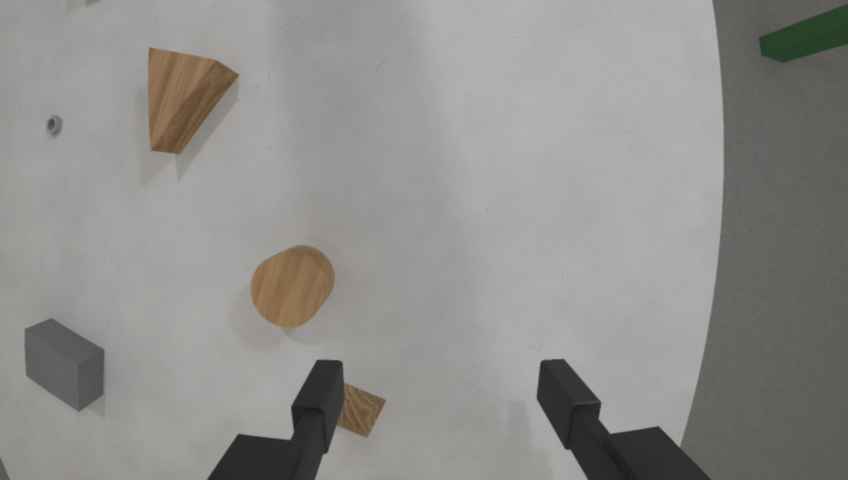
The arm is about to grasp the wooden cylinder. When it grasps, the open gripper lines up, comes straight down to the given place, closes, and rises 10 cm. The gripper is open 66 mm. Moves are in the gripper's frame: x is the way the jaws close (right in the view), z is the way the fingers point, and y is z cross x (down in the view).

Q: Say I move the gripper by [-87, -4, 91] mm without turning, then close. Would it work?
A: Yes.
